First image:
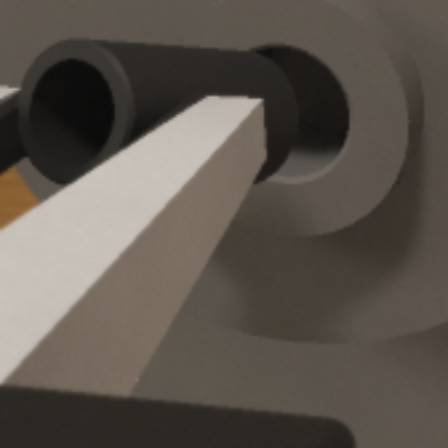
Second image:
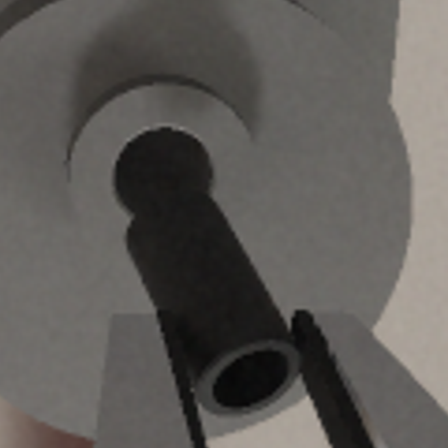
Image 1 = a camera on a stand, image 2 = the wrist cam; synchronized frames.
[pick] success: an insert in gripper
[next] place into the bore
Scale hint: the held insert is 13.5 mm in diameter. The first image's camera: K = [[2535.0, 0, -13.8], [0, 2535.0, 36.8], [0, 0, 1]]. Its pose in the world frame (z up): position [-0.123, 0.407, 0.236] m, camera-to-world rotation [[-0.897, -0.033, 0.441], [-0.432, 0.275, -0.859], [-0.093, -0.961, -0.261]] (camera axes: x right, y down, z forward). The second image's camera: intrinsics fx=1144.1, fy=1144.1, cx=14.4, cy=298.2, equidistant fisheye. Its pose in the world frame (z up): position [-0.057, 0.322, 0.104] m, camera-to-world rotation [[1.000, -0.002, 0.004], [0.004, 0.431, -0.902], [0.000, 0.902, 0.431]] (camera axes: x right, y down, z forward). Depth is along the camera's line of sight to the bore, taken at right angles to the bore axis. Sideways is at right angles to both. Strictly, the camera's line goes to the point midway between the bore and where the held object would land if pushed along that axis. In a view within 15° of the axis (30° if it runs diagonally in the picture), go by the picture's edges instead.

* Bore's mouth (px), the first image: (282, 114)
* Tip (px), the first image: (240, 118)
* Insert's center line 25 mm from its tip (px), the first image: (88, 113)
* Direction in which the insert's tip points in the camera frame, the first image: [0.64, 0.04, 0.77]
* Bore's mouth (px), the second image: (163, 176)
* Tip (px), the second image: (173, 229)
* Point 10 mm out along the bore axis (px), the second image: (173, 201)
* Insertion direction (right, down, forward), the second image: [0.00, -0.43, 0.90]
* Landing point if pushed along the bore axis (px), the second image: (162, 198)
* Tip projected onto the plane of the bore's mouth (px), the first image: (280, 83)
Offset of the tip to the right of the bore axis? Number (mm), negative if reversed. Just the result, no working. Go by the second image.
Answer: -1.2
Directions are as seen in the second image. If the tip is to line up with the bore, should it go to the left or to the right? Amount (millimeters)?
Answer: Right, 1.2 mm
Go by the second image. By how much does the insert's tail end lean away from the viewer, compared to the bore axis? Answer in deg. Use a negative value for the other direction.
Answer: 22
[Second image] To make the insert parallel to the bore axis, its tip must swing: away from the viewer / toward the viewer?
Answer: Away
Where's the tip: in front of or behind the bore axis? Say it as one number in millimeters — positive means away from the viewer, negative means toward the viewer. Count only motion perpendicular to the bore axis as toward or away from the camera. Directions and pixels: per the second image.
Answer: 3.1
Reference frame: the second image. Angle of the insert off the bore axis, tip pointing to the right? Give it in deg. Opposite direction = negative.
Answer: -6
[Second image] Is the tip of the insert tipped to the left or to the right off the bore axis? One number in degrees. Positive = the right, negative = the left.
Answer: -6
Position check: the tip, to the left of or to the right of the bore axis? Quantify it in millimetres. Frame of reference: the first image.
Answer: Left, 0.4 mm
